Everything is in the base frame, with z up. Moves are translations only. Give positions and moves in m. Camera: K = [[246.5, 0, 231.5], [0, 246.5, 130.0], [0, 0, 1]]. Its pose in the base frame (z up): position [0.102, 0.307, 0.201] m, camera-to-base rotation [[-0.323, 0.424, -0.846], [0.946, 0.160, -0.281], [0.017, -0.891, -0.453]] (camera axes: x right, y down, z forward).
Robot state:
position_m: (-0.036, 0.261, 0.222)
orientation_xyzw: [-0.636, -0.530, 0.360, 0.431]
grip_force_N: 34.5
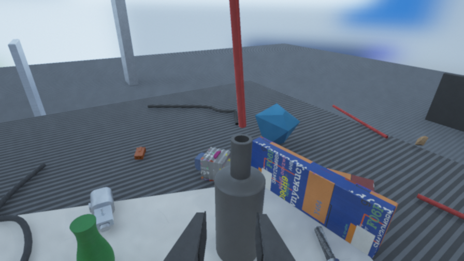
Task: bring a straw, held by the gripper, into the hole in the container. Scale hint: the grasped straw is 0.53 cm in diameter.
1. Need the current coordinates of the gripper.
(-0.036, 0.261, 0.222)
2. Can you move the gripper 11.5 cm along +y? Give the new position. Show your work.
Now at (-0.036, 0.261, 0.222)
Move by (0.000, 0.115, 0.000)
x: -0.036 + 0.000 = -0.036
y: 0.261 + 0.115 = 0.376
z: 0.222 + 0.000 = 0.222
Final answer: (-0.036, 0.376, 0.222)
